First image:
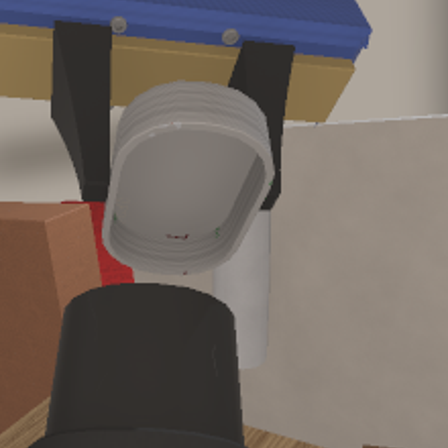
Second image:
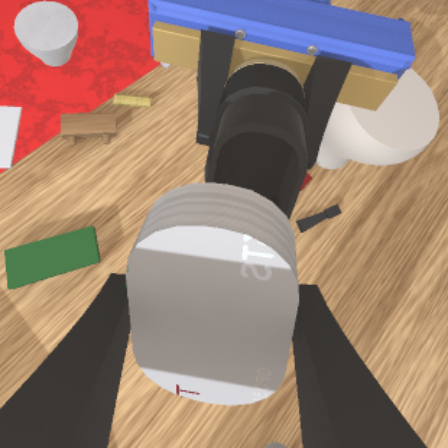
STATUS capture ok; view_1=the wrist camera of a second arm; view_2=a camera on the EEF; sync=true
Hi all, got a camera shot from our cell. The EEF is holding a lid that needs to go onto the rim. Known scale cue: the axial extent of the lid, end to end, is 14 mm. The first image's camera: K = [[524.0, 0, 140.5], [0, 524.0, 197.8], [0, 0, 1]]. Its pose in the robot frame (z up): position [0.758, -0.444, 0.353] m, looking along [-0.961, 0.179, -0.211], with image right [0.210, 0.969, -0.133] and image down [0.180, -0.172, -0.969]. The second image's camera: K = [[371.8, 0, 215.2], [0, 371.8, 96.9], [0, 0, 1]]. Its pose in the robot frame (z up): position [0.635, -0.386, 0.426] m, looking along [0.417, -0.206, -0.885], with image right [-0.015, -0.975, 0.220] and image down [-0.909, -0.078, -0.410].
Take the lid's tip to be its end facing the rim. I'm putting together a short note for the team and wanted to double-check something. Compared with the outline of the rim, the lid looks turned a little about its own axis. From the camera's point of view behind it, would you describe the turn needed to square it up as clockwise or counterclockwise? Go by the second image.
Clockwise
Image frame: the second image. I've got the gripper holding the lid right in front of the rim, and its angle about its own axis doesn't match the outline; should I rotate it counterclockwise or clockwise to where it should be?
Rotate it 8.6° clockwise.
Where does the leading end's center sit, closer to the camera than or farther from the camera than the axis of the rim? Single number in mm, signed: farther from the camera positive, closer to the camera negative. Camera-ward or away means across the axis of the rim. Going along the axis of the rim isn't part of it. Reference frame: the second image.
-0.7
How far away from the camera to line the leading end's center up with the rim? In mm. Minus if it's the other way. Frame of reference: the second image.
0.7
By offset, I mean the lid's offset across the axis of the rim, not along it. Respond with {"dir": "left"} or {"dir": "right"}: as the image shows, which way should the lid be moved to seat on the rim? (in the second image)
{"dir": "right"}
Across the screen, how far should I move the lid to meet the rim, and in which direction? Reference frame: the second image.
7.0 mm to the right
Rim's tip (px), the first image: [147, 352]
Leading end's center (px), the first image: [180, 212]
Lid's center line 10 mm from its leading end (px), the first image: [180, 183]
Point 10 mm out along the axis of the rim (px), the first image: [149, 308]
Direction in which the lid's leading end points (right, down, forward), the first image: [-0.05, 0.77, -0.64]
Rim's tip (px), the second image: [250, 191]
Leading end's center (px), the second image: [216, 276]
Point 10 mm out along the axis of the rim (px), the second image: [249, 211]
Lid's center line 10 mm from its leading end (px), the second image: [211, 311]
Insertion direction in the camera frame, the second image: [0.14, -0.41, 0.90]
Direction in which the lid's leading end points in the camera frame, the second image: [0.14, -0.41, 0.90]
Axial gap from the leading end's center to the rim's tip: 37.4 mm
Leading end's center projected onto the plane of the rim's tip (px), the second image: [231, 187]
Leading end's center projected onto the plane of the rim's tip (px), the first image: [181, 354]
